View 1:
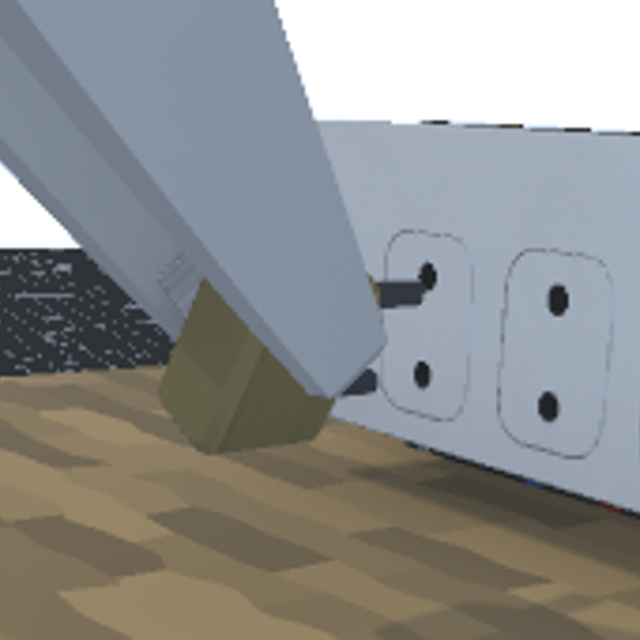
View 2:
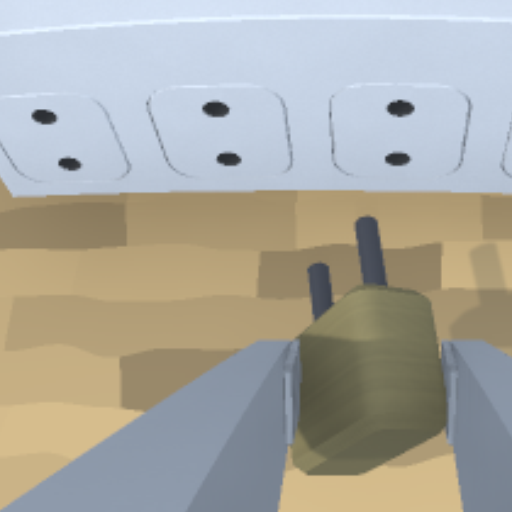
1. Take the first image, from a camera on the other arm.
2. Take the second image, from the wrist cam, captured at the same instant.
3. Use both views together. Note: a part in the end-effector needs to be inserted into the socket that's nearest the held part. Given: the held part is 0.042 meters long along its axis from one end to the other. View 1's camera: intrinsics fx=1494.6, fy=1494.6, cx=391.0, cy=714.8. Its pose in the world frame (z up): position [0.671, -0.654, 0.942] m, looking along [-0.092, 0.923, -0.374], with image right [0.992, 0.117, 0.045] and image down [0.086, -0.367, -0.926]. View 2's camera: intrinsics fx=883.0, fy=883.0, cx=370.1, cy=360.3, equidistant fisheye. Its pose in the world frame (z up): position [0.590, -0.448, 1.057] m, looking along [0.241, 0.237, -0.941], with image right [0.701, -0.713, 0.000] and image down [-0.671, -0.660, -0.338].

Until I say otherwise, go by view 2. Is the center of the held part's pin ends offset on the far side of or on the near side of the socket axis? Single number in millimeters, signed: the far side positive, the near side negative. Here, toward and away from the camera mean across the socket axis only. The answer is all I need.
-2.5
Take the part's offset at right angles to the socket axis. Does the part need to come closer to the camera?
No.
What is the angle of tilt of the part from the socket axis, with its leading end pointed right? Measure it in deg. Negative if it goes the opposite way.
-8
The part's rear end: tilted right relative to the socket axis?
Yes
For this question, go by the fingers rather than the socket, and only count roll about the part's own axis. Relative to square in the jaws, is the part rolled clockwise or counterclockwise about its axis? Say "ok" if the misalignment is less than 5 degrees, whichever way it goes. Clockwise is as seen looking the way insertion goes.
Clockwise
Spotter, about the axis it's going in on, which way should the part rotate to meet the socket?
Counterclockwise
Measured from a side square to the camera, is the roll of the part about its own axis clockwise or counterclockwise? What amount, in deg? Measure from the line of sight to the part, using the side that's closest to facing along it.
Clockwise, 33 degrees
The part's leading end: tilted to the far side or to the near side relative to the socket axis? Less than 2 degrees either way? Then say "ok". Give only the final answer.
ok
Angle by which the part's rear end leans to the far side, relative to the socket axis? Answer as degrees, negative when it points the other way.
-1
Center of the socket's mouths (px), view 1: [553, 354]
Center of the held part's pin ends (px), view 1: [394, 338]
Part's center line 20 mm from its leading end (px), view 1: [309, 344]
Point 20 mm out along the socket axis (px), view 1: [468, 360]
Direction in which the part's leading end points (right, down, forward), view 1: [0.70, -0.22, 0.68]
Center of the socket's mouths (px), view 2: [398, 134]
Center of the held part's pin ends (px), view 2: [340, 244]
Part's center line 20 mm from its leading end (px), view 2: [353, 339]
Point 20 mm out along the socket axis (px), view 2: [399, 217]
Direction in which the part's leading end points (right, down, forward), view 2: [-0.13, -0.93, 0.35]
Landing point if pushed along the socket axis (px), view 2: [344, 127]
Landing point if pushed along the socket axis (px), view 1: [512, 331]
